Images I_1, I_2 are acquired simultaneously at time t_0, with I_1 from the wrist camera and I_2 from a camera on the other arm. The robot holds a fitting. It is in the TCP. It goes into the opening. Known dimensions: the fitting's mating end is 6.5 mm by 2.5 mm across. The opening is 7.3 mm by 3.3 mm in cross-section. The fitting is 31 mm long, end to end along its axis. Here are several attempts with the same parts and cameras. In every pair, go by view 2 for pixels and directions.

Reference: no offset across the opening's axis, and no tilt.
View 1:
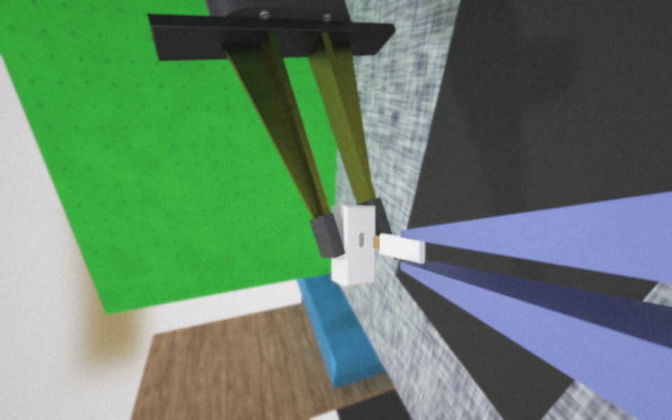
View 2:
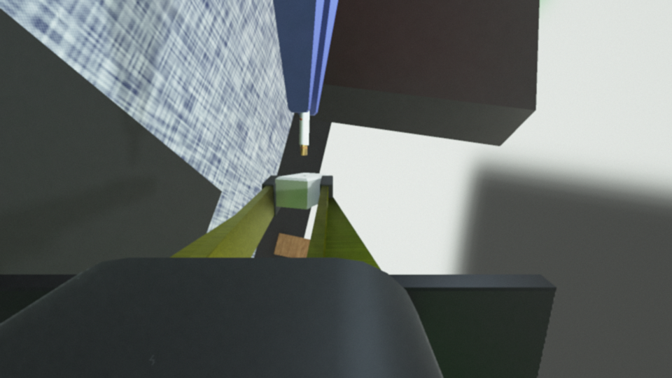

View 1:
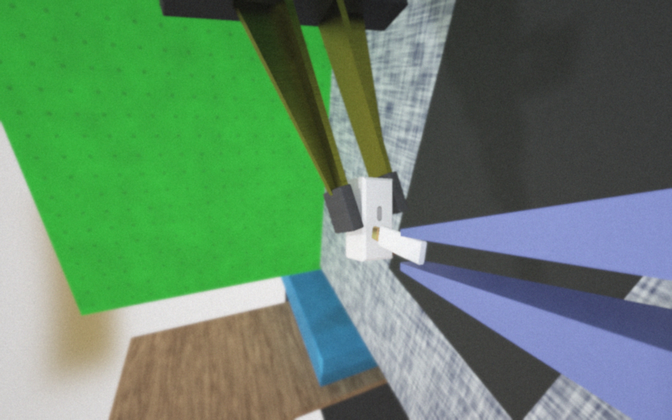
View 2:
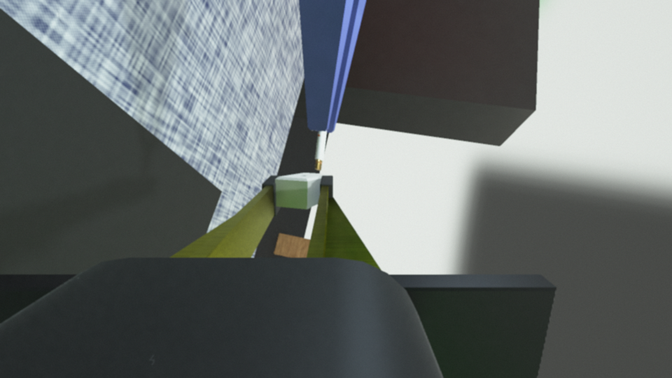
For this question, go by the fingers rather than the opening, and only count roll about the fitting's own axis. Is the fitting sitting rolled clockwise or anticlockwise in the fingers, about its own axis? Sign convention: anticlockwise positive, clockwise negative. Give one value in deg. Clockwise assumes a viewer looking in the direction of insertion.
-0.7
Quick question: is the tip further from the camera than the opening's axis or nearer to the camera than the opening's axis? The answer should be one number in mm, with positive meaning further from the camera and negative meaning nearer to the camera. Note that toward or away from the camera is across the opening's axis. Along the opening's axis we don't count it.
+6.2
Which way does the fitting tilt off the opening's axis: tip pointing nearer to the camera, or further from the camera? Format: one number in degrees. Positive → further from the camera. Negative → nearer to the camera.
-9.0
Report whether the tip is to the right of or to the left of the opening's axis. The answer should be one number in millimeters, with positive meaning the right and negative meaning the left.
+8.7
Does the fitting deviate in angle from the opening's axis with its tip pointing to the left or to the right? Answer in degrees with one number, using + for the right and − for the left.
-4.9
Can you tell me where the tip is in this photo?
[318, 169]
